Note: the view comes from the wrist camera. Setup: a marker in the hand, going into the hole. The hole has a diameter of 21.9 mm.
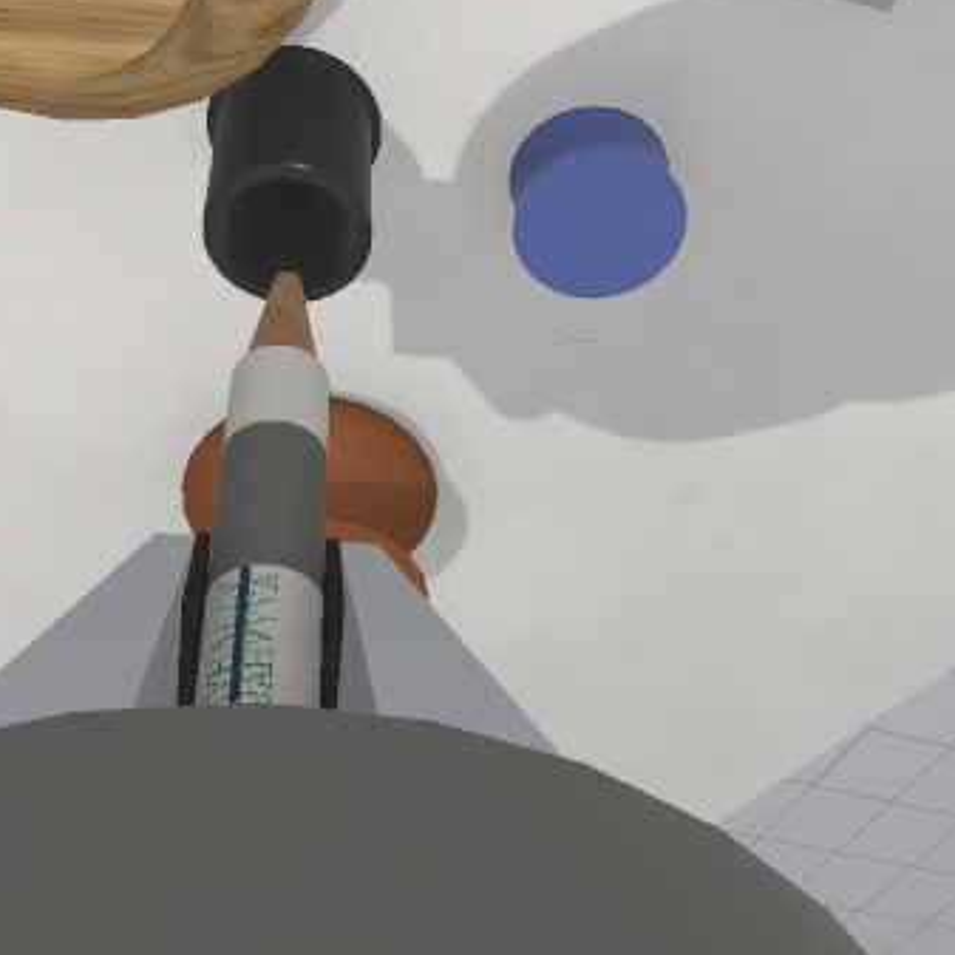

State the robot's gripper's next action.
It's lined up and straight, so push it straight in.
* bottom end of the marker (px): [289, 252]
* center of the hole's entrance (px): [287, 237]
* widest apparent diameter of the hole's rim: 137 px
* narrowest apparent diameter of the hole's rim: 112 px
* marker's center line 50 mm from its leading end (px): [274, 462]
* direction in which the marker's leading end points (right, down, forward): [-0.10, -0.68, 0.73]
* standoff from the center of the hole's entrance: 2.3 mm
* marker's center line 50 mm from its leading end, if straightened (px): [276, 462]
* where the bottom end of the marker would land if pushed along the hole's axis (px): [290, 244]
